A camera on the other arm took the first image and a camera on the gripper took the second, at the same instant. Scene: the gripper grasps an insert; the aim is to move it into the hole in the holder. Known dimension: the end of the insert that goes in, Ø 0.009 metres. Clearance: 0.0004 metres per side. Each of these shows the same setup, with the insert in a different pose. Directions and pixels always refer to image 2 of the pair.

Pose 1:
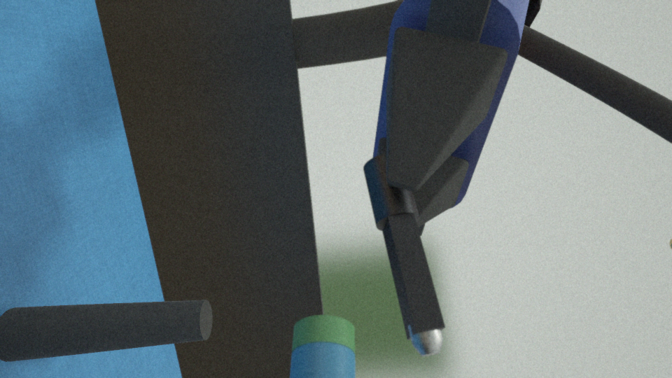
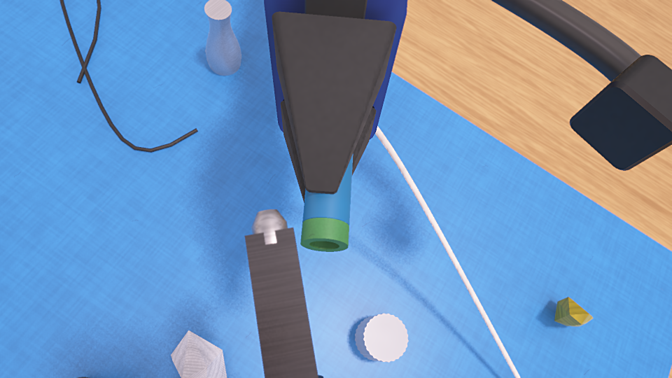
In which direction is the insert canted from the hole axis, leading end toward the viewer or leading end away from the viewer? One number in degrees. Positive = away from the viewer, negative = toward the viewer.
-10

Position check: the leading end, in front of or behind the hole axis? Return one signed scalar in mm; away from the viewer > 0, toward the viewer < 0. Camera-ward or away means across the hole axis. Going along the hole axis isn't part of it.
-29.7
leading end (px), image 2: x=267, y=211
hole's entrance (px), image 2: x=324, y=245

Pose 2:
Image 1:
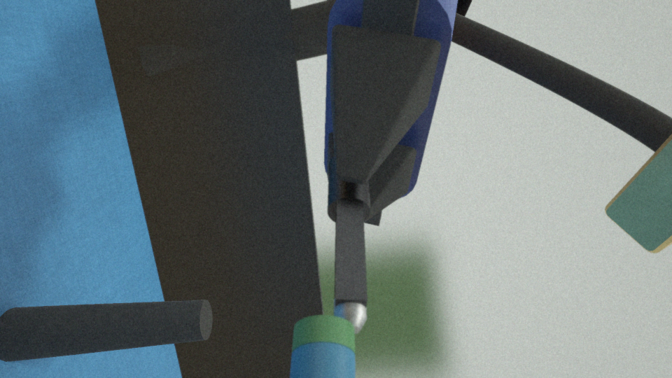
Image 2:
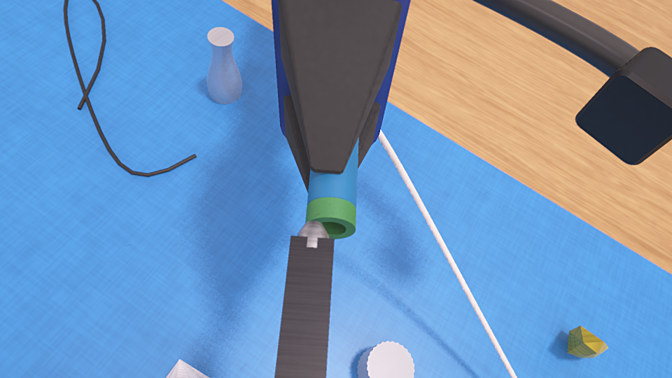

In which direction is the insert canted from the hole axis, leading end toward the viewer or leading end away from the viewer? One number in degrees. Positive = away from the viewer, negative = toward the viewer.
0

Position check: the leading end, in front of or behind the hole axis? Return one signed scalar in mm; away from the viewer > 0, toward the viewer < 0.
-7.0
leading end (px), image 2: x=314, y=224
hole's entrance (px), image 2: x=330, y=228

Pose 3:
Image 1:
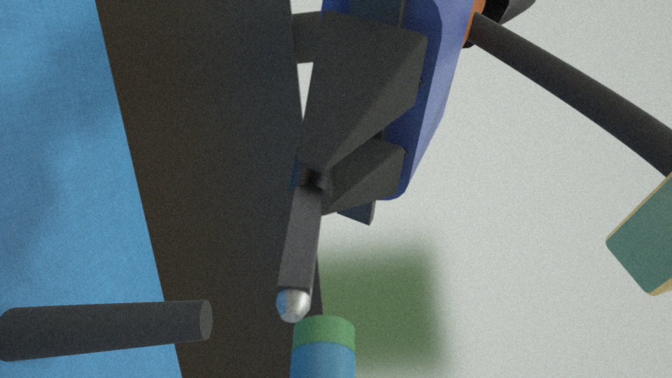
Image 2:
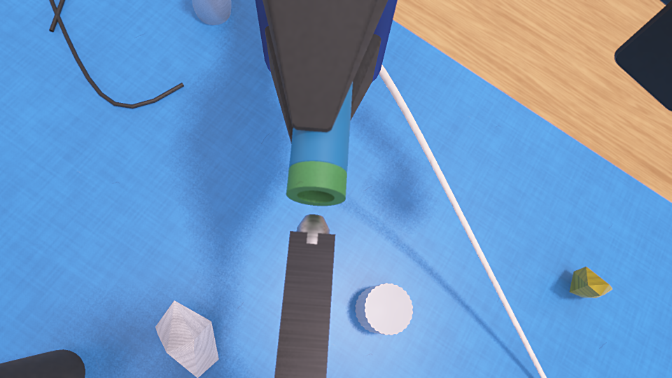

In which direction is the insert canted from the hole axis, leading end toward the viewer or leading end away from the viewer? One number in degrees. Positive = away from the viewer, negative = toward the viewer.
4

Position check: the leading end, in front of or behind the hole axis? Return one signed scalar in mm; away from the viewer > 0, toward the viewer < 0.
8.7
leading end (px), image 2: x=314, y=217
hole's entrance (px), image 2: x=315, y=196

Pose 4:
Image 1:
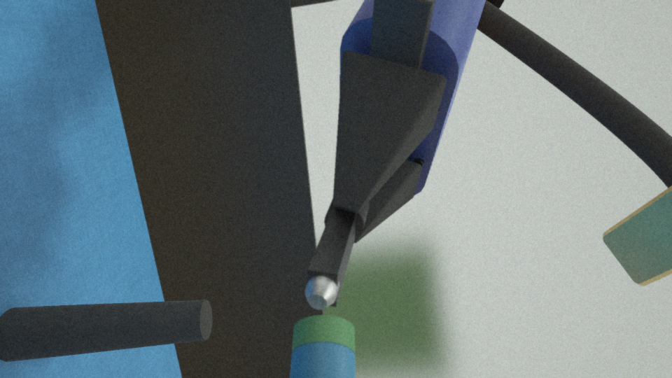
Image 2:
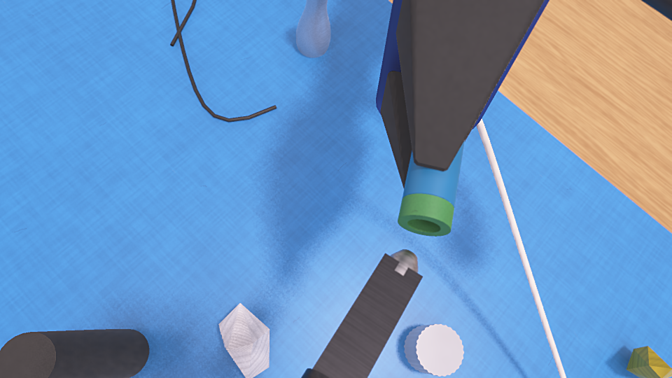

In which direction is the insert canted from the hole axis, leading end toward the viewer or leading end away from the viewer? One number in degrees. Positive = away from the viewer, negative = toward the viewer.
14

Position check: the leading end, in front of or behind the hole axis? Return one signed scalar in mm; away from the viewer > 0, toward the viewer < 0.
1.7
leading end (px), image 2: x=409, y=255
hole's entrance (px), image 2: x=423, y=226

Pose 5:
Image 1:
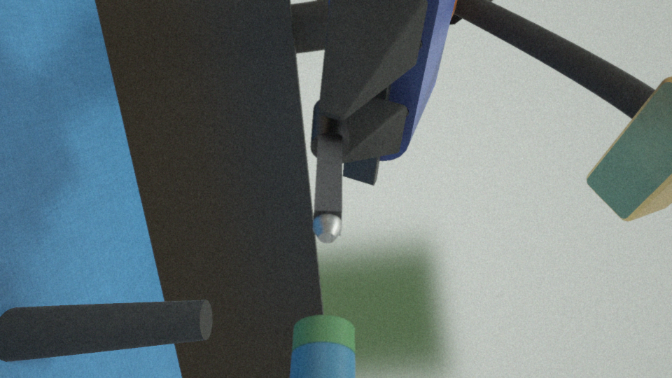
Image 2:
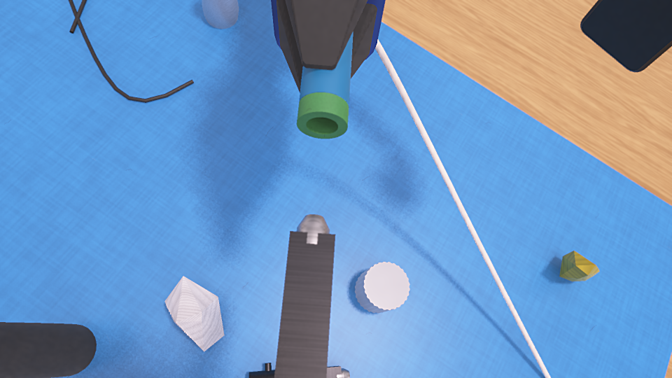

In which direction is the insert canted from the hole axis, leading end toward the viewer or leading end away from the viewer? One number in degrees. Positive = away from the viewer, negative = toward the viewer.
0

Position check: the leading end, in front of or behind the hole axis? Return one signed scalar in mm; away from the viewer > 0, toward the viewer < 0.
0.0
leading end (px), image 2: x=314, y=217
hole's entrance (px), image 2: x=322, y=126

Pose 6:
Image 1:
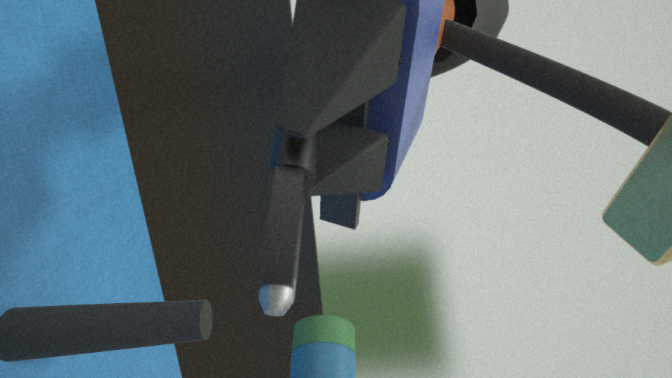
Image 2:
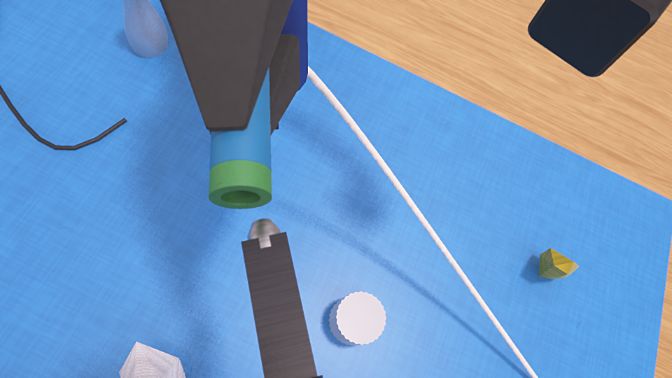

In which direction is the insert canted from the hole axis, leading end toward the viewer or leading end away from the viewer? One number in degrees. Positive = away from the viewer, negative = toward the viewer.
3

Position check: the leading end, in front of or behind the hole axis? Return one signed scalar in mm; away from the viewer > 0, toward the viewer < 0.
12.1
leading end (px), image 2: x=261, y=222
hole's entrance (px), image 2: x=240, y=198
